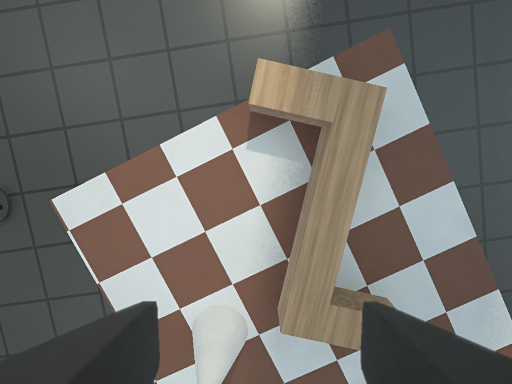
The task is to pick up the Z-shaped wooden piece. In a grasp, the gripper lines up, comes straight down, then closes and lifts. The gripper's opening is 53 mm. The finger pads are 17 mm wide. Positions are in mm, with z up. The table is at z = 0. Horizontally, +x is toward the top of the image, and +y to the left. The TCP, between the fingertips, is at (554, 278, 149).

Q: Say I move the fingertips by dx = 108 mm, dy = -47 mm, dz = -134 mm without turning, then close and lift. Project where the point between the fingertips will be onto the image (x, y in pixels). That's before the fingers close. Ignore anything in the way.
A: (331, 57)

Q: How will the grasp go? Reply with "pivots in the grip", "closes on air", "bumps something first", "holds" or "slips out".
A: bumps something first

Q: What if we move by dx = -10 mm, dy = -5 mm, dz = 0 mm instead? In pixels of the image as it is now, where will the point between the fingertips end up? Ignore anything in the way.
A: (279, 368)

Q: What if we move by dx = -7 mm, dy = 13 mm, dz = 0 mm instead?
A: (211, 356)

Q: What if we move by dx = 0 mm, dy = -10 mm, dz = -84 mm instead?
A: (277, 241)

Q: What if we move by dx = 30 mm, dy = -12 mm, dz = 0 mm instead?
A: (307, 221)

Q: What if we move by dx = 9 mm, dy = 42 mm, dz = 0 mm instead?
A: (97, 300)

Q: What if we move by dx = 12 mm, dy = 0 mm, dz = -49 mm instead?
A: (259, 238)

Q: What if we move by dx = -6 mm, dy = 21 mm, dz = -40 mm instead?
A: (206, 288)
